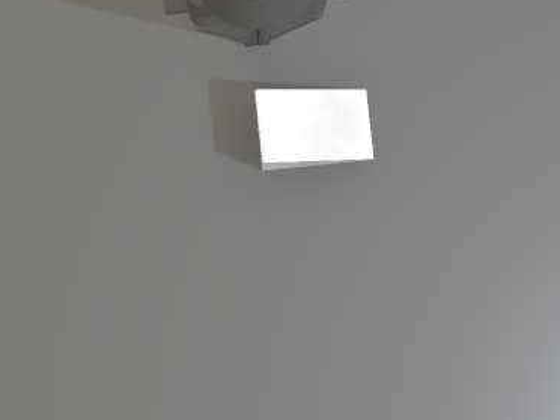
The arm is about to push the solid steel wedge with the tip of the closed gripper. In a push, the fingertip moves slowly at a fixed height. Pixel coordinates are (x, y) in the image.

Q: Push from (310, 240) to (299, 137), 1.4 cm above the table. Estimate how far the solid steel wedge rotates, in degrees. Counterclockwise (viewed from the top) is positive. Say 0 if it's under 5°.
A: 0
